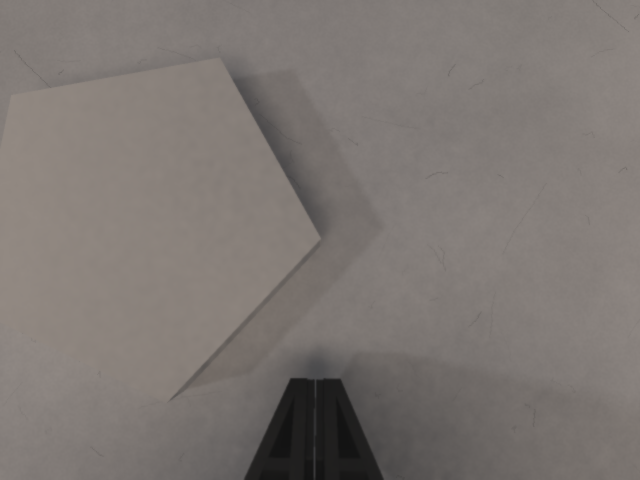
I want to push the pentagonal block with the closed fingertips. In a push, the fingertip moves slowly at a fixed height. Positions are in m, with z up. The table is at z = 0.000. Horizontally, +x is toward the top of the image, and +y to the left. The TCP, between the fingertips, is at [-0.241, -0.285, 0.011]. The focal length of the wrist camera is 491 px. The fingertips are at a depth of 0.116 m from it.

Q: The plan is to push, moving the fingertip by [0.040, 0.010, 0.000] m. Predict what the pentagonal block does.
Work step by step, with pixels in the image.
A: The push goes from [315, 403] to [274, 234].
In the image, it goes mostly up.
The center of mass is at [149, 221]. Projected to the push's height, it's at [145, 220].
The push's line passes right of the center of mass.
Pushing up, right of the center of mass, turns it counterclockwise.
Answer: It slides, and turns counterclockwise by about 20° (seen from above).
